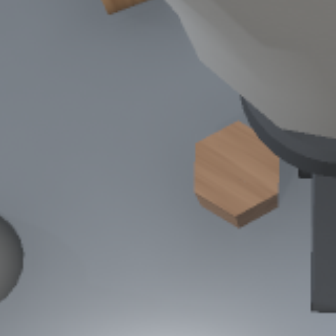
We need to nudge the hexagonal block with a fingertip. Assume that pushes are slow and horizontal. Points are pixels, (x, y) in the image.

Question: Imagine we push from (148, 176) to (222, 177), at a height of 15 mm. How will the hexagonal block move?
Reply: It slides along with almost no turn.
